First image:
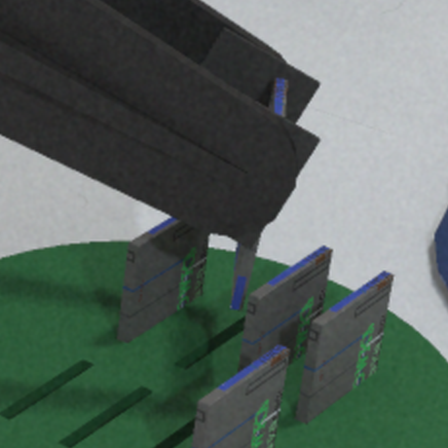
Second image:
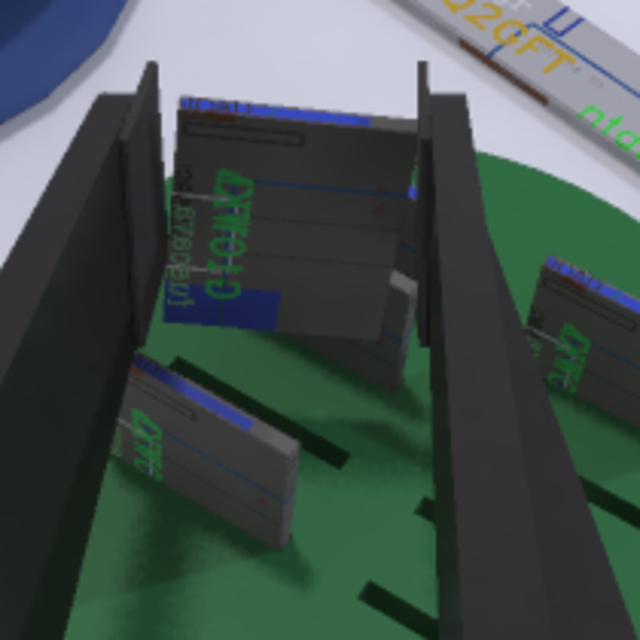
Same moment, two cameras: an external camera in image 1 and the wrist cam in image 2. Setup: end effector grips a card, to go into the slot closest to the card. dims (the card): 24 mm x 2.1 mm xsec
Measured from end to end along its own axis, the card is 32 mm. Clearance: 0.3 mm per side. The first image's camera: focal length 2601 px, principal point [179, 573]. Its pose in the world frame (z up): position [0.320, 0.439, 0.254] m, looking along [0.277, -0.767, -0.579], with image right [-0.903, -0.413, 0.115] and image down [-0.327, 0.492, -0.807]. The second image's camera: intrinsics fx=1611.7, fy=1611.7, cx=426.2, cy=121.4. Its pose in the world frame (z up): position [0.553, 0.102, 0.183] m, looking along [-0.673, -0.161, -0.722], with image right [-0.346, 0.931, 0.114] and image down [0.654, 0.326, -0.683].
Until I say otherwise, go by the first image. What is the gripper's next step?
Swing the card's tail end 5° left and 2° to the far side, pivoting on its bottom. Twist it 30° clockwise, as seen from its tail end. Shift the card 2.1 mm left and 0.9 mm to the far side. Then push it straight in.
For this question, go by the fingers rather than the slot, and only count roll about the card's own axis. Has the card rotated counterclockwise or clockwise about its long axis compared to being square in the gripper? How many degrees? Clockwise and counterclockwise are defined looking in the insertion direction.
0°
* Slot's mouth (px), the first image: [217, 341]
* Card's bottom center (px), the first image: [239, 273]
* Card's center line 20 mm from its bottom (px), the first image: [263, 174]
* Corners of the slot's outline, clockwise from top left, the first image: [173, 364], [248, 313], [260, 318], [185, 369]
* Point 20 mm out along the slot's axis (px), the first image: [232, 241]
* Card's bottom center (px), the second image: [271, 325]
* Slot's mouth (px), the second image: [256, 411]
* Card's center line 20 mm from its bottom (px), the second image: [289, 199]
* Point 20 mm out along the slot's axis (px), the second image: [263, 309]
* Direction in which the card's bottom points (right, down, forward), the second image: [-0.16, 0.73, 0.66]
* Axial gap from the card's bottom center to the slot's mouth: 14.4 mm
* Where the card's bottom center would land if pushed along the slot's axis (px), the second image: [265, 397]
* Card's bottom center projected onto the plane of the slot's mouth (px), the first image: [228, 345]
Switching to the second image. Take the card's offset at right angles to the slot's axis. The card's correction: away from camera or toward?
Toward the camera.
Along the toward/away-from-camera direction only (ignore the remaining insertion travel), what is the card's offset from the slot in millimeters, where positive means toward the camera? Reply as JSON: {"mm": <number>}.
{"mm": -2.0}
